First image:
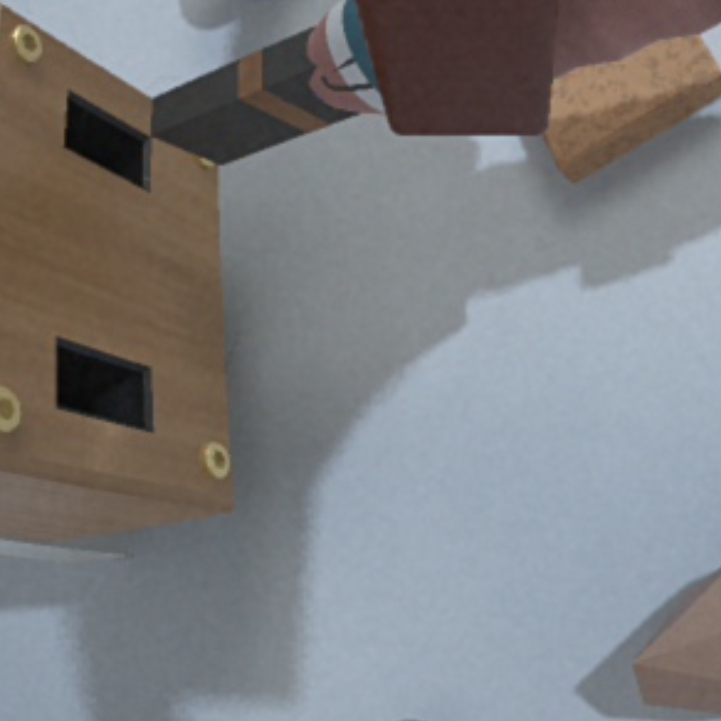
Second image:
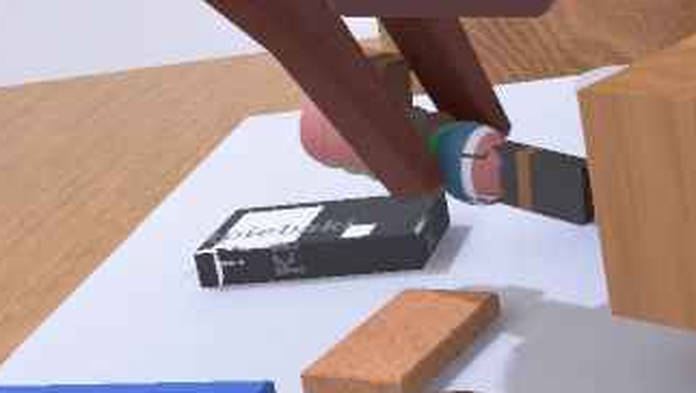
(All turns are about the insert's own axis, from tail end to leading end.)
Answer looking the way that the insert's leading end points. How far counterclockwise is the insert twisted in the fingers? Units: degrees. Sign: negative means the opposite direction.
14

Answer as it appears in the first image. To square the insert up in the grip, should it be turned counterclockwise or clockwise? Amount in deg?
Clockwise, 14°

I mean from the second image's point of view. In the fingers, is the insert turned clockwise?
Yes

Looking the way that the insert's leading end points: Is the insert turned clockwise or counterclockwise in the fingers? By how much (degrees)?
Counterclockwise, 14°
